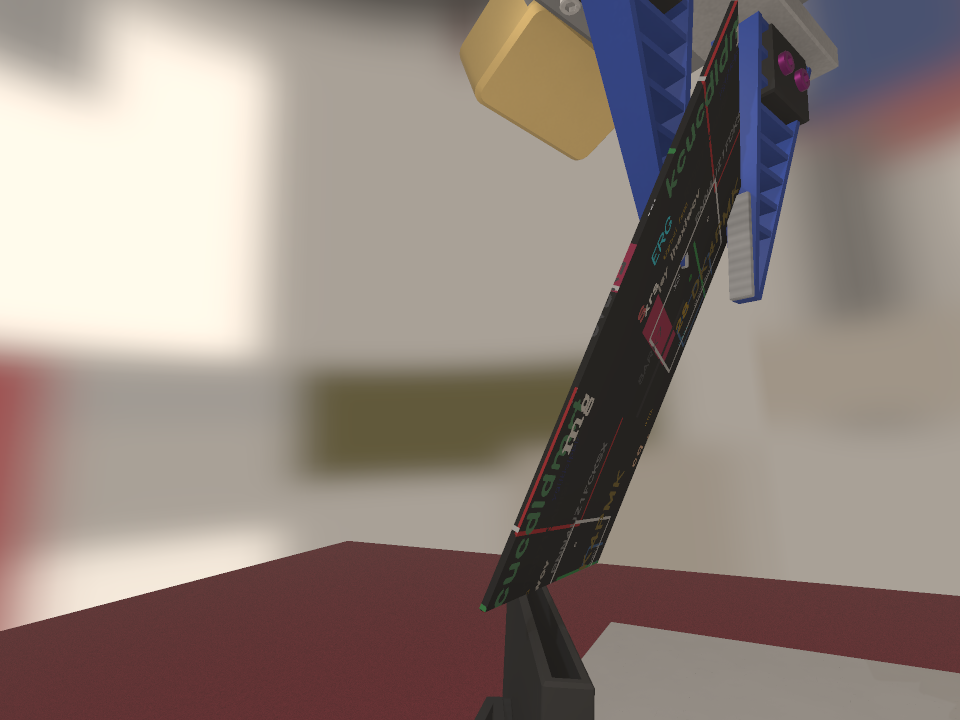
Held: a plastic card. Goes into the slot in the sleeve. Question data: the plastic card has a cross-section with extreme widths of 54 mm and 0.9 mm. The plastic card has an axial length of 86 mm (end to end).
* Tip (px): [554, 580]
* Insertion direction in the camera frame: [-0.06, 0.98, -0.17]
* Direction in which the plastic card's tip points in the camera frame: [-0.39, 0.92, -0.05]
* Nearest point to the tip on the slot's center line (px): [536, 584]
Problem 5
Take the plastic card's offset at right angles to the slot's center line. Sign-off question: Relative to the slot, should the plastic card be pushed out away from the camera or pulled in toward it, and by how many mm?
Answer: In toward the camera, 3.8 mm
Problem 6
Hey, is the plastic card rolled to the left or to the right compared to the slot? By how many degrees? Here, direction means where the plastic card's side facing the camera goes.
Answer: 28.8 deg left
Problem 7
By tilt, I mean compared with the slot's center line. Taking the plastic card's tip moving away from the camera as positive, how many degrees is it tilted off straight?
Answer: 3.8°
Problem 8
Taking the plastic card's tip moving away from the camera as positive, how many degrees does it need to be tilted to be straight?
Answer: -3.8°
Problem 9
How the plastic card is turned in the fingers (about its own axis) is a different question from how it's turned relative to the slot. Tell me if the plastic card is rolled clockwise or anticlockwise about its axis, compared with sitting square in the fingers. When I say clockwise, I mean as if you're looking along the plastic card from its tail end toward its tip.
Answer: Anticlockwise
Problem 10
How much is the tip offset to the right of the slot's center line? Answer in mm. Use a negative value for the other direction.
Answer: 2.8
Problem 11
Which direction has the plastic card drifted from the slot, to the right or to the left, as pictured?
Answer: It has drifted to the right.
